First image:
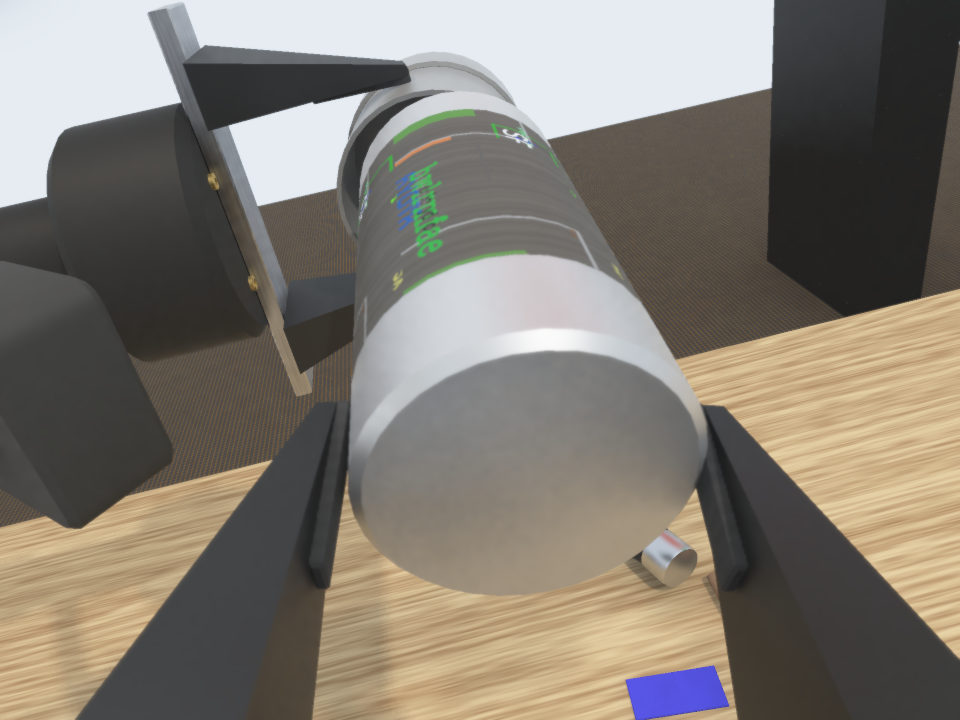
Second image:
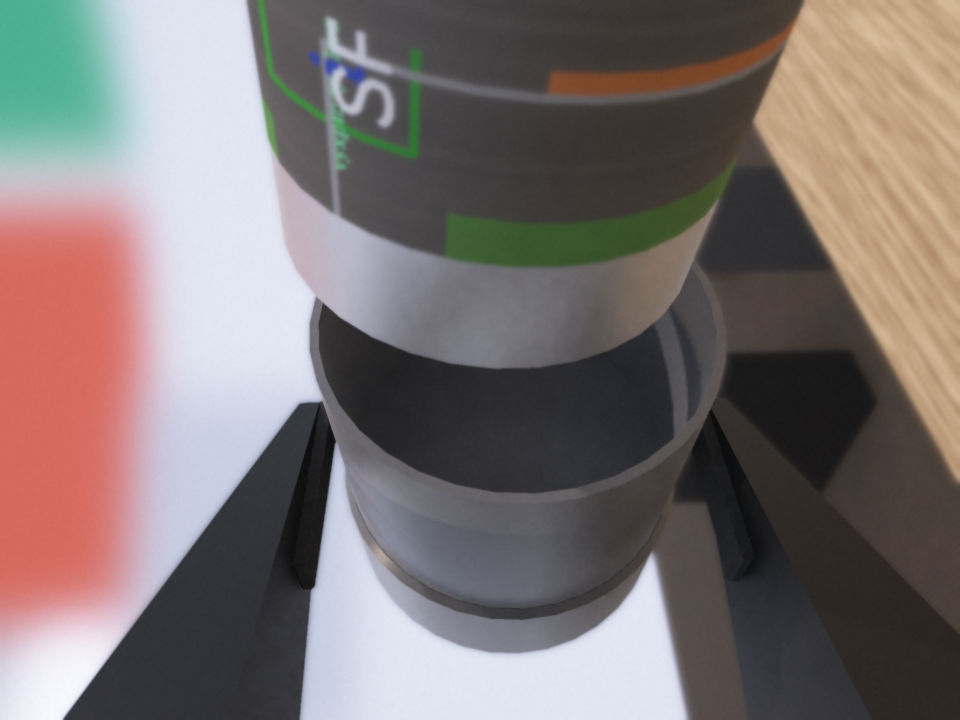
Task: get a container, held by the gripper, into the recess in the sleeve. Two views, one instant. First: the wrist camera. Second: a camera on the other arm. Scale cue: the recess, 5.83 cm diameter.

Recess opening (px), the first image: (438, 195)
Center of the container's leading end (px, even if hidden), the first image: (459, 190)
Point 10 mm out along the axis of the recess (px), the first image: (438, 206)
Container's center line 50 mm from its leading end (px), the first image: (480, 276)
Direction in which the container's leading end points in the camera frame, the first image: [-0.12, -0.58, 0.80]
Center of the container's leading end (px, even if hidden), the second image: (487, 222)
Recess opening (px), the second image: (516, 313)
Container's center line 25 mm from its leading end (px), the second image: (509, 50)
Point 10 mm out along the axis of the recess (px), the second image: (518, 266)
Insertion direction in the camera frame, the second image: [0.01, 0.60, 0.80]
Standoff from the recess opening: 11.8 mm
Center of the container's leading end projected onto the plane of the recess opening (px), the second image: (487, 279)
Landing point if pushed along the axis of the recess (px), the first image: (458, 178)

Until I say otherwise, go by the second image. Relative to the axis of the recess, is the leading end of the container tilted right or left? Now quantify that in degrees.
Left, 5 deg

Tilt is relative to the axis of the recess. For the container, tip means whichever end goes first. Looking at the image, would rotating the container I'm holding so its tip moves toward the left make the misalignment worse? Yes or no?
Yes

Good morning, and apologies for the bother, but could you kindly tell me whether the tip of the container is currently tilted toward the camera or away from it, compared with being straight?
Toward

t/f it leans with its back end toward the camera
false

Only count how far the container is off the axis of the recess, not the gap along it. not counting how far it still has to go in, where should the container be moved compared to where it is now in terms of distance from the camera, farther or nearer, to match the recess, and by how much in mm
nearer, 6.7 mm

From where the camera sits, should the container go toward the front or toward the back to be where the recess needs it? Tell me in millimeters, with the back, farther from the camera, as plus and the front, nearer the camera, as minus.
-6.7 mm
